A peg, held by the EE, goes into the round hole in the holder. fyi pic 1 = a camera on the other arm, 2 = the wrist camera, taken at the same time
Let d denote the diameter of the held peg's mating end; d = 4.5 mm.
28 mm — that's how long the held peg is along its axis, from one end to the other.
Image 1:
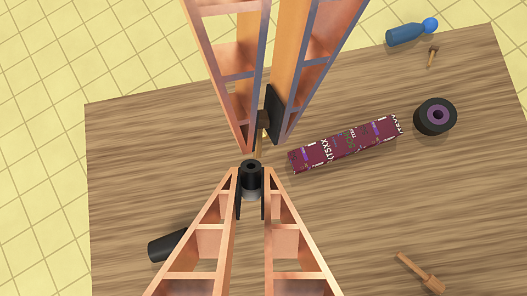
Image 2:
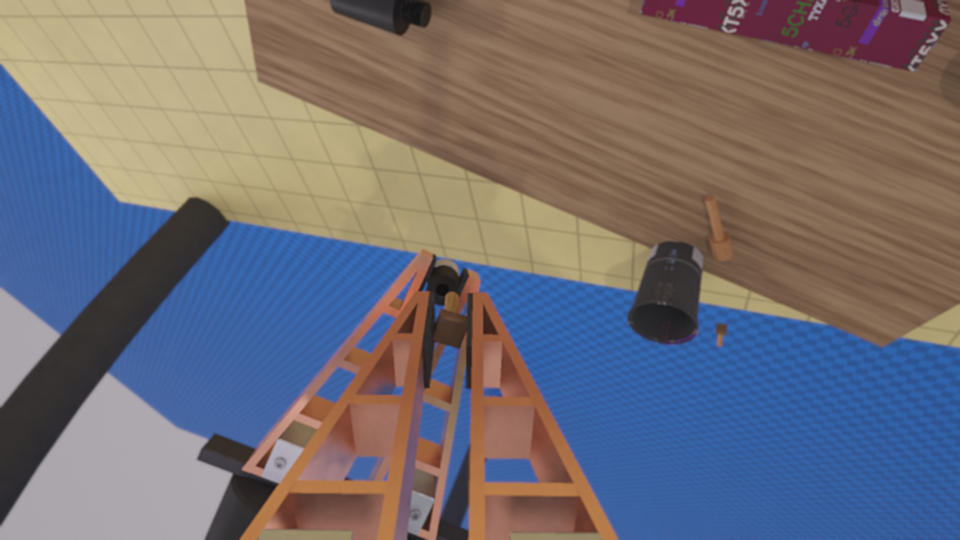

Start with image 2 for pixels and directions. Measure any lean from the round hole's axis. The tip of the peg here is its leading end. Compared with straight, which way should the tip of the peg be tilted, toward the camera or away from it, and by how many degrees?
Away from the camera, 4°
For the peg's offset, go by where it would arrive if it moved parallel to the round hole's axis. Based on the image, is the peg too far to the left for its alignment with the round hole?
No
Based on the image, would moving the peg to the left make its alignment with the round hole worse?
No
